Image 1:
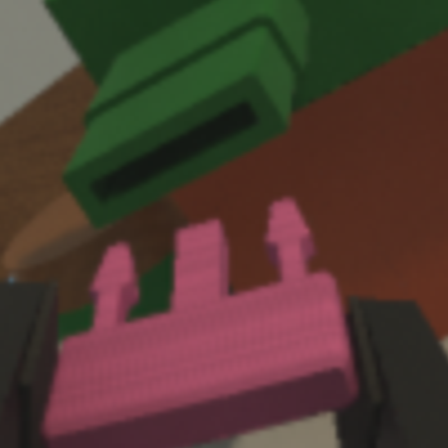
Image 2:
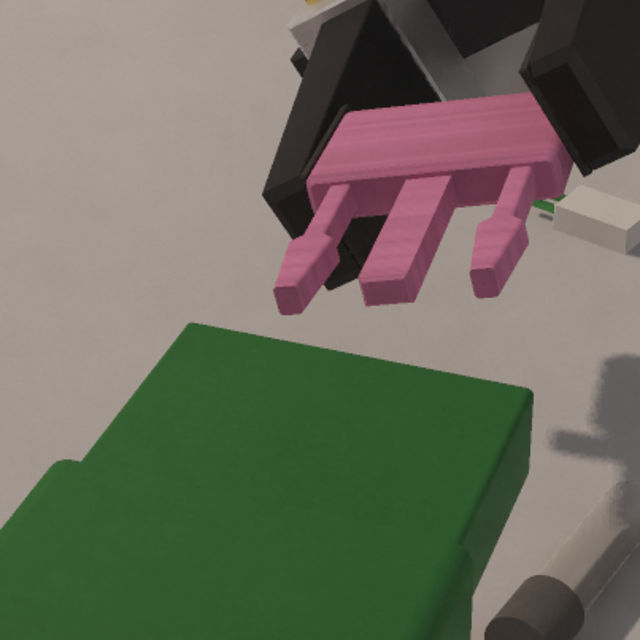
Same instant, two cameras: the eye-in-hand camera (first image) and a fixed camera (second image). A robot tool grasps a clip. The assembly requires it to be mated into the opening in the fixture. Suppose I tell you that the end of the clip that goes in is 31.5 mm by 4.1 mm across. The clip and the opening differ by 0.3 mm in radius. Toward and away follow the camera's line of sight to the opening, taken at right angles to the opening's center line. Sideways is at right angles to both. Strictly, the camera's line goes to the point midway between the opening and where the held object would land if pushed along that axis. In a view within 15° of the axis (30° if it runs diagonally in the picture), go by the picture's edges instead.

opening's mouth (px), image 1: [172, 154]
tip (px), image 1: [202, 235]
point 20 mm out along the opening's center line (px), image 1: [155, 202]
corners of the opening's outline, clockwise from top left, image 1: [86, 184], [246, 98], [261, 122], [101, 206]
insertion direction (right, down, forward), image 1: [0.16, -0.28, 0.95]
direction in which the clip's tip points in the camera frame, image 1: [0.06, -0.26, 0.96]
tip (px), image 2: [385, 292]
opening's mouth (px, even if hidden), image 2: [357, 399]
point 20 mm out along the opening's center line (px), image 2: [414, 305]
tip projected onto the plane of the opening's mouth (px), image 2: [300, 425]
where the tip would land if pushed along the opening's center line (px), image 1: [221, 161]

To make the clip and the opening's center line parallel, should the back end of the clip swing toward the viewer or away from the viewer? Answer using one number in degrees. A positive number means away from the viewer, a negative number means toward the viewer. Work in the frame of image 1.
3

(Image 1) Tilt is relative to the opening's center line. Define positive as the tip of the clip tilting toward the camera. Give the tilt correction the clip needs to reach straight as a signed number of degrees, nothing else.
3

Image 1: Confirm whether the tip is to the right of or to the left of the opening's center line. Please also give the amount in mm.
right, 8.2 mm

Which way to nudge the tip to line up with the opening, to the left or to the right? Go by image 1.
left

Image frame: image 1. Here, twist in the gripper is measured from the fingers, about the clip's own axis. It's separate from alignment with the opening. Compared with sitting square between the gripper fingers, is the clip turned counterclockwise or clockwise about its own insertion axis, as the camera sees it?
Counterclockwise

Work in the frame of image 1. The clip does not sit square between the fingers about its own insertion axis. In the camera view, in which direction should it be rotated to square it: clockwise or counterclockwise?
Clockwise

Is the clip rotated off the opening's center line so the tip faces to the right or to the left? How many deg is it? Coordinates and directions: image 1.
left, 5°

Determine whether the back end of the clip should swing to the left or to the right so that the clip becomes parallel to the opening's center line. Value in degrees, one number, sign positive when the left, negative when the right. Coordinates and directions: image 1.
5

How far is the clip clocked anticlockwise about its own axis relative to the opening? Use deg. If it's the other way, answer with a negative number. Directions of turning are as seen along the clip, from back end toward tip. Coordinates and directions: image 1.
-14

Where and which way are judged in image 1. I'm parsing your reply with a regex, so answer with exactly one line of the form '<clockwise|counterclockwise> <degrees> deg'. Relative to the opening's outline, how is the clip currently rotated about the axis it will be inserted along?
clockwise 14 deg

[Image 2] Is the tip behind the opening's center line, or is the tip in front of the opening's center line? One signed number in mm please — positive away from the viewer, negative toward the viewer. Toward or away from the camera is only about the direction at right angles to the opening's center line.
7.4

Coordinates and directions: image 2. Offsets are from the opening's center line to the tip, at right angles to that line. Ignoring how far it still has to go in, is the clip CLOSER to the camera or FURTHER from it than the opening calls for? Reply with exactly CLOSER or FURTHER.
FURTHER

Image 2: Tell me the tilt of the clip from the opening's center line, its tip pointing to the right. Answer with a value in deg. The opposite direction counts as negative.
4

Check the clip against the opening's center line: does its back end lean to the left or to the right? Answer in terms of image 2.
left
